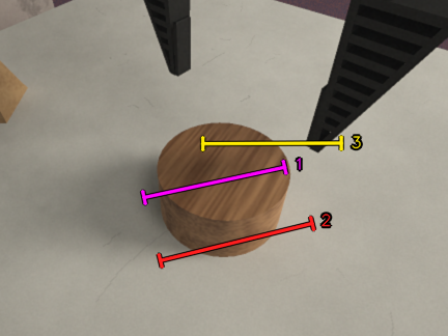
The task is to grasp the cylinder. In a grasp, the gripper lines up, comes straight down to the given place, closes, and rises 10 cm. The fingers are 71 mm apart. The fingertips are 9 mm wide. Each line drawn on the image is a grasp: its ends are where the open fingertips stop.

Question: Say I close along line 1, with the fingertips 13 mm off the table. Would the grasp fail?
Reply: No.
